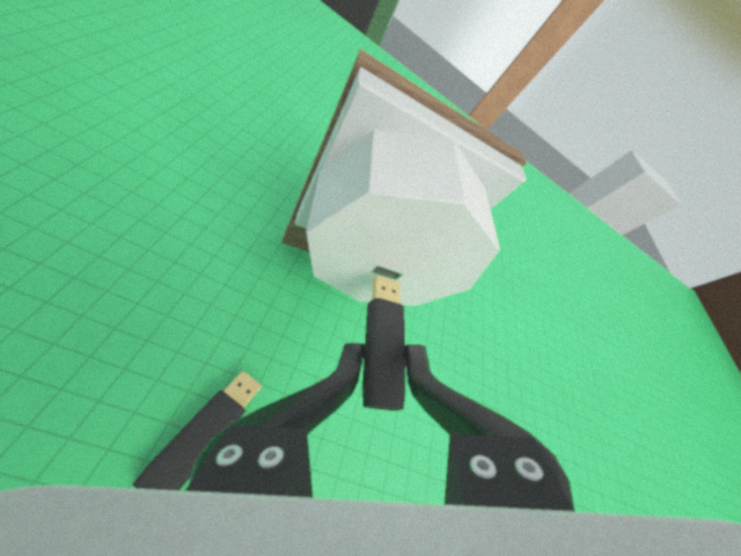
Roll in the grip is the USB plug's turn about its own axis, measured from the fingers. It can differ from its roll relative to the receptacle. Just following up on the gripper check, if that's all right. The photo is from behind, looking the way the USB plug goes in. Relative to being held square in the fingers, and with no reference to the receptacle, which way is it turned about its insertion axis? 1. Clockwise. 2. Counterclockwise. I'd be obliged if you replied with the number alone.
1
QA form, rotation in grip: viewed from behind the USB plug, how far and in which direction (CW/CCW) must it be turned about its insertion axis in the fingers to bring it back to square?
30.6° CCW
